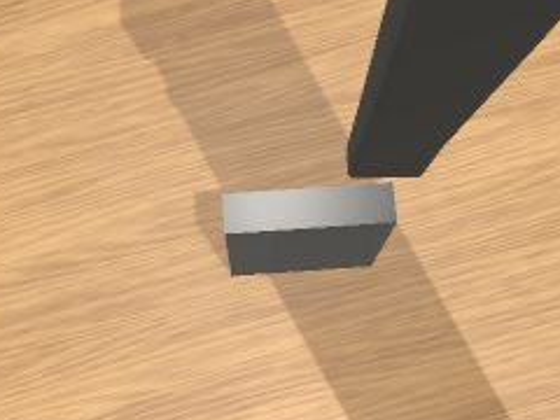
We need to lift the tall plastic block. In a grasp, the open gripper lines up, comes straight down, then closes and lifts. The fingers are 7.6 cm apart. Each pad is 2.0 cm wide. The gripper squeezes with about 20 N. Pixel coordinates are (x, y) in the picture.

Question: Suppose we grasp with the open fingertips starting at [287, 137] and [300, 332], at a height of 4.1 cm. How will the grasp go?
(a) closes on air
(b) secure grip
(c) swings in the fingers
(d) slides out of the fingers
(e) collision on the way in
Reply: b
